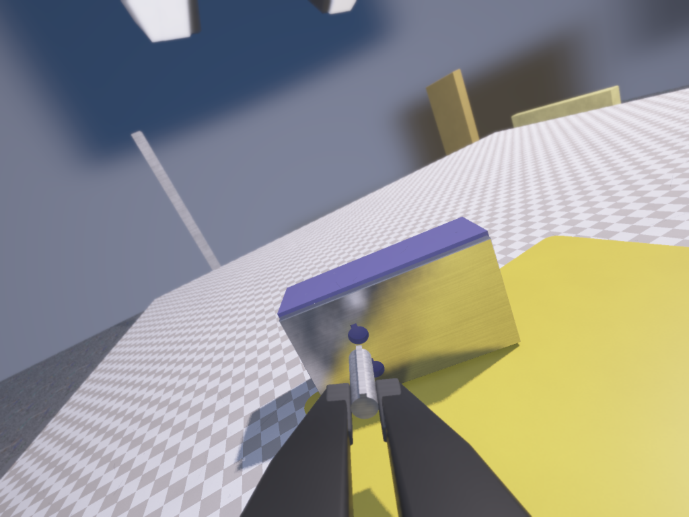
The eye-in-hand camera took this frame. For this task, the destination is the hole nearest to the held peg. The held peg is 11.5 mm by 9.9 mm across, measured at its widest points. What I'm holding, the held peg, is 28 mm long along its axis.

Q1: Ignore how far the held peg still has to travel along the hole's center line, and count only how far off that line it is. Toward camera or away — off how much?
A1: 1.1 mm toward the camera.
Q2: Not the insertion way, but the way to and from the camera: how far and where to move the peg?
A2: 1.1 mm farther from the camera
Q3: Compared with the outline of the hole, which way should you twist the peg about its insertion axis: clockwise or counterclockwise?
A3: Twist it counterclockwise.
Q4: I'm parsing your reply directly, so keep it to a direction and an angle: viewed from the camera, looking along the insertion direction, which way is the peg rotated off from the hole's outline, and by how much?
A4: clockwise 17.1°
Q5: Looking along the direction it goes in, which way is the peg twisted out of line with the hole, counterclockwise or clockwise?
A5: It's twisted 17.1° clockwise out of line.
